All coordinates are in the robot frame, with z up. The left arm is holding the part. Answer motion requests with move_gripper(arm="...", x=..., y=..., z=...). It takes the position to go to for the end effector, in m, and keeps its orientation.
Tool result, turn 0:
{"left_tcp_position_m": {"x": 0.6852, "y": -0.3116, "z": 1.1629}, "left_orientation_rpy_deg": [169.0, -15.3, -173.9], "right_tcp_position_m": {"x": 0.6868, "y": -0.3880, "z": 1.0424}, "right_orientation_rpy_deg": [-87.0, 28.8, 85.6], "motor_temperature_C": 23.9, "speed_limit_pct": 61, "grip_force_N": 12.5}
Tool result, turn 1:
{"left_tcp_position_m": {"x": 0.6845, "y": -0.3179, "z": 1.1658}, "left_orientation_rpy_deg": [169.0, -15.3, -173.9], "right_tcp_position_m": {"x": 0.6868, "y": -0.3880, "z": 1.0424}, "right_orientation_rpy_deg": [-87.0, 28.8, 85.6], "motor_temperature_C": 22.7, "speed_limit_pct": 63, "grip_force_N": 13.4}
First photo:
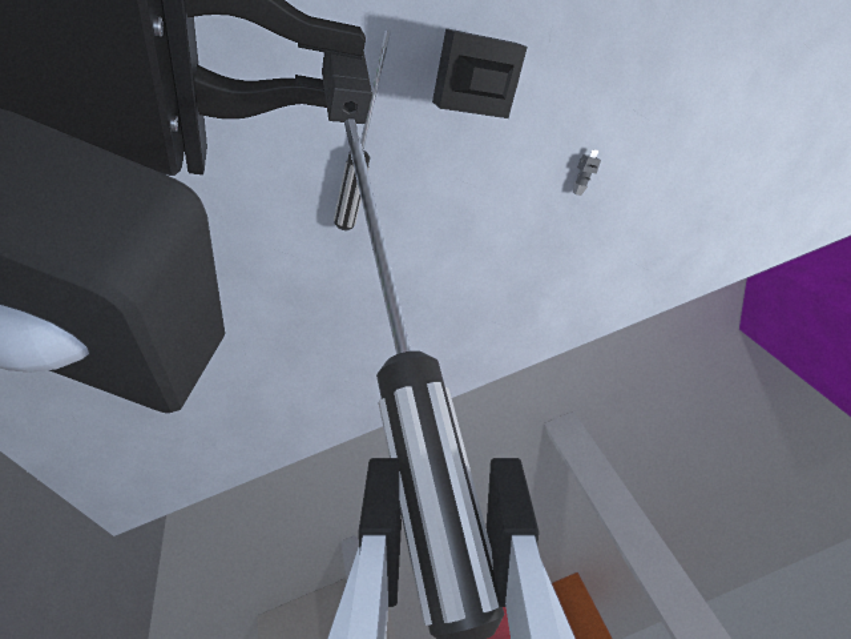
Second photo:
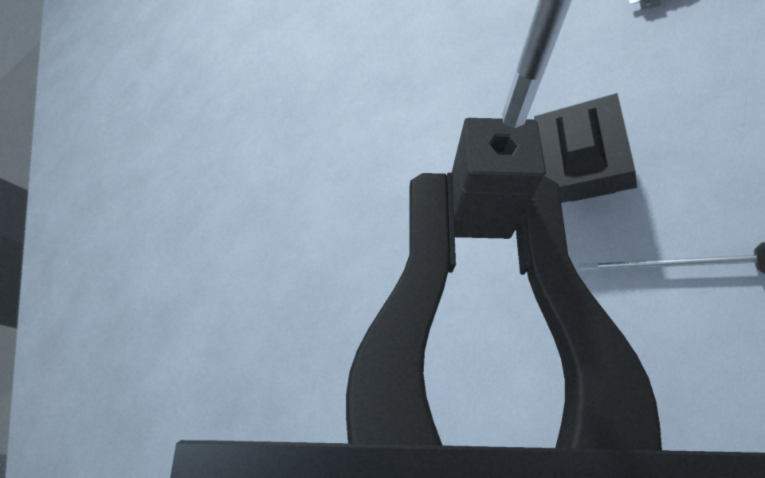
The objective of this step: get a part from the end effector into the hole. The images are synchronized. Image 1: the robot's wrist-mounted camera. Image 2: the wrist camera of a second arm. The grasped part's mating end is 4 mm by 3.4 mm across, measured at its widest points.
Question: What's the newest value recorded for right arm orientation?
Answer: [-87.0, 28.8, 85.6]
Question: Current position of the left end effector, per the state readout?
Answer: {"x": 0.6845, "y": -0.3179, "z": 1.1658}
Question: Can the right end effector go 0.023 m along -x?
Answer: move_gripper(arm="right", x=0.6638, y=-0.3880, z=1.0424)
